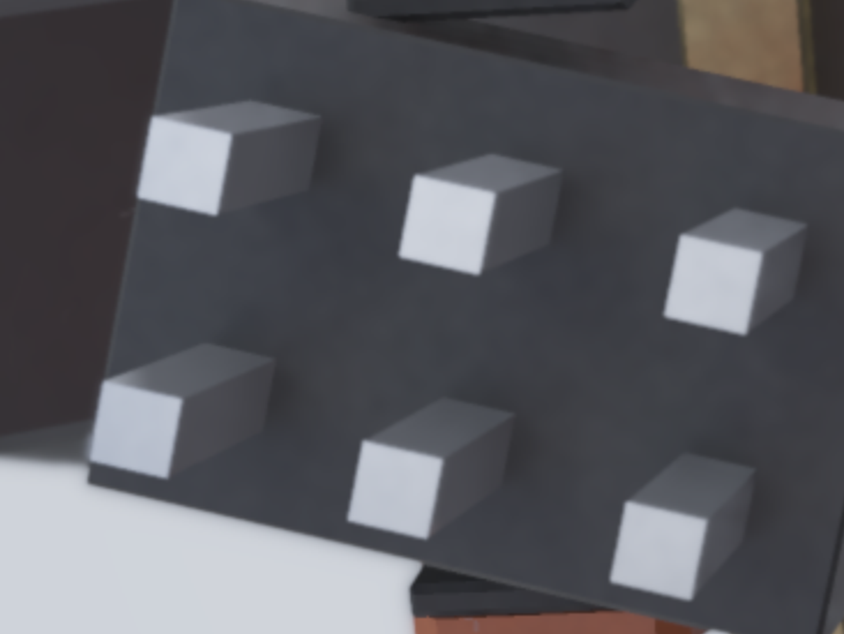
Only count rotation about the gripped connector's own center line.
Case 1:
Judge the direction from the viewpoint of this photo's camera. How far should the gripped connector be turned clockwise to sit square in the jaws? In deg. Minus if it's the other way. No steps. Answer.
-15
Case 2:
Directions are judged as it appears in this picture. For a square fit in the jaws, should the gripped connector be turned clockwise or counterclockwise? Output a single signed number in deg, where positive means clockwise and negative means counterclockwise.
-15
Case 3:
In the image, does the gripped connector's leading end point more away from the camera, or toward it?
Toward
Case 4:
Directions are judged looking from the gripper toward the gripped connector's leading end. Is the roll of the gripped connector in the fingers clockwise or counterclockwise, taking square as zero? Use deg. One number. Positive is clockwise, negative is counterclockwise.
-15
